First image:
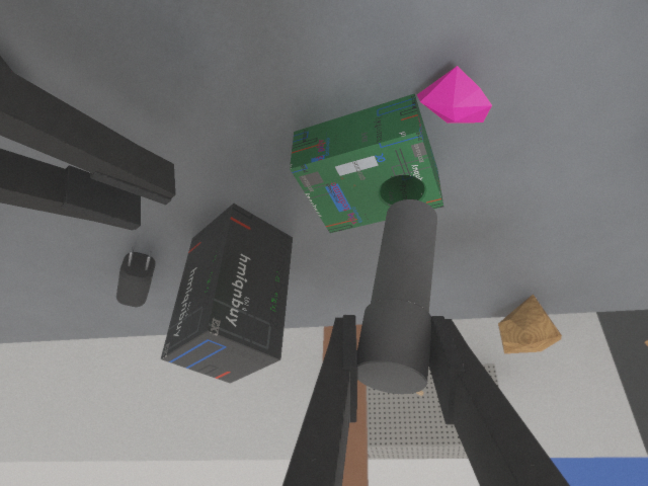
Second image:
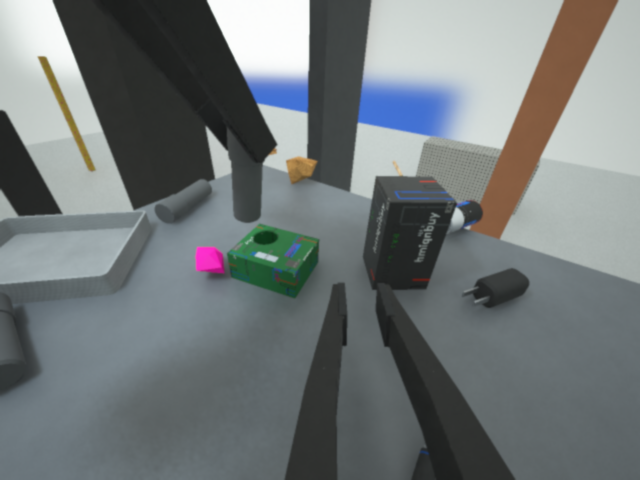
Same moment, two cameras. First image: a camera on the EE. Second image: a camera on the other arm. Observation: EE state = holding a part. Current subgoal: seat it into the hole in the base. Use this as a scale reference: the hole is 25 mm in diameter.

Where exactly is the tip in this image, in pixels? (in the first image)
[412, 214]
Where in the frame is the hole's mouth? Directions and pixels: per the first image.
[402, 192]
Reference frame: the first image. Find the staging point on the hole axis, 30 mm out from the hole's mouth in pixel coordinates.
[405, 233]
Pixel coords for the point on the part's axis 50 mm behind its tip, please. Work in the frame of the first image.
[400, 299]
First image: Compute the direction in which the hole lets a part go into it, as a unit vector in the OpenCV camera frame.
[0.04, -0.79, 0.62]
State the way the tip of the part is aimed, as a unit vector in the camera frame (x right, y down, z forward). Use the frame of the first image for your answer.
[0.21, -0.77, 0.60]
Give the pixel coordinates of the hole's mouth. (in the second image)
[265, 237]
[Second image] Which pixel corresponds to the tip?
[247, 215]
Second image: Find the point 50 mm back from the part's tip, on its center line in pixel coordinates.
[247, 167]
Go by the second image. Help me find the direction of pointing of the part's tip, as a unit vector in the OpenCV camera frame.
[-0.17, 0.73, 0.66]
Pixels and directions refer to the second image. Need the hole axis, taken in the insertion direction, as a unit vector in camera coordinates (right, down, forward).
[-0.04, 0.82, 0.58]
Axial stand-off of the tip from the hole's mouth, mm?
32.0 mm
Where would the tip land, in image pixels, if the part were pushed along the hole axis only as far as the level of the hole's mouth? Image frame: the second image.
[250, 243]
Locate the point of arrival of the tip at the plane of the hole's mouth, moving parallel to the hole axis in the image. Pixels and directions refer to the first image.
[407, 169]
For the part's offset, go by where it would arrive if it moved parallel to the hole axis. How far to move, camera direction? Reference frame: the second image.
9.0 mm away from the camera.
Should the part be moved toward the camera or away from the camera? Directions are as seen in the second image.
away from the camera
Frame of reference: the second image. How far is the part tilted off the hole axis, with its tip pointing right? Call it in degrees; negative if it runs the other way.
-6
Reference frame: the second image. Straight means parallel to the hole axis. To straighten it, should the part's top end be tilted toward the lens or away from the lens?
Away from the lens, 9 degrees.
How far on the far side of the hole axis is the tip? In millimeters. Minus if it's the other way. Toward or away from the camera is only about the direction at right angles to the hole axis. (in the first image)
-17.1
